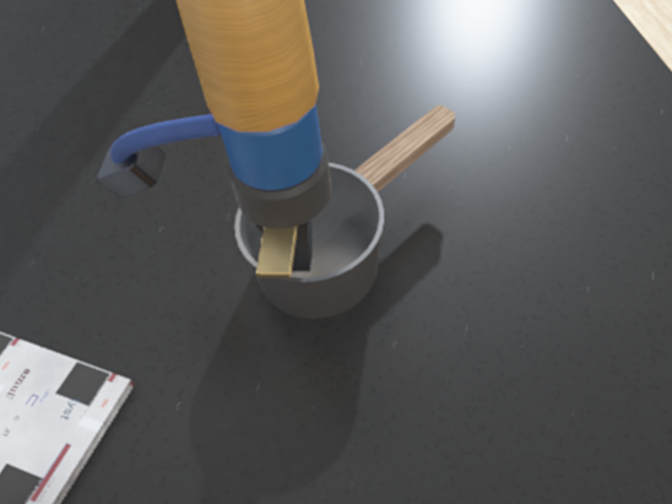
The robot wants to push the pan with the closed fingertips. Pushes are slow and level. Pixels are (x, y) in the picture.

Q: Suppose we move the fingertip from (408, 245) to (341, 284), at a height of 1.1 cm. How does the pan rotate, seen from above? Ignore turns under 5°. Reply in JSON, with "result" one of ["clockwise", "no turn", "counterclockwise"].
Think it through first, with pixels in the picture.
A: In the picture, it goes mostly left.
The center of mass is at (321, 241). Projected to the push's height, it's at (323, 252).
The push's line passes below the center of mass.
Pushing left, below the center of mass, turns it clockwise.
Answer: {"result": "clockwise"}
